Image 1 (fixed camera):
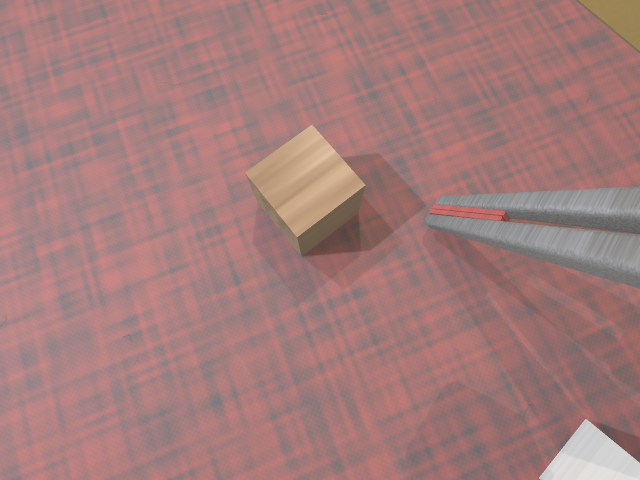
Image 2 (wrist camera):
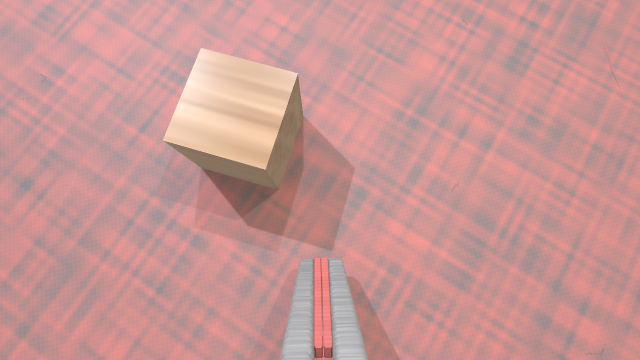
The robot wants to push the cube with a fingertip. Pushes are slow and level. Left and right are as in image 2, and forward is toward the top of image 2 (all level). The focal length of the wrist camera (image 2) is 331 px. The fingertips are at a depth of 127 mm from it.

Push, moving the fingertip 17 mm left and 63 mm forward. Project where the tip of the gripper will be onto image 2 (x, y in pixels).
[280, 110]

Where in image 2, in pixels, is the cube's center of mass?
[243, 125]

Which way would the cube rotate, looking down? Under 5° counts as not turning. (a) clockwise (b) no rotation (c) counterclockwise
c

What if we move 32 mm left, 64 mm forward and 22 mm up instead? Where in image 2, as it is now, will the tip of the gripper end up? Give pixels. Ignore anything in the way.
[232, 81]
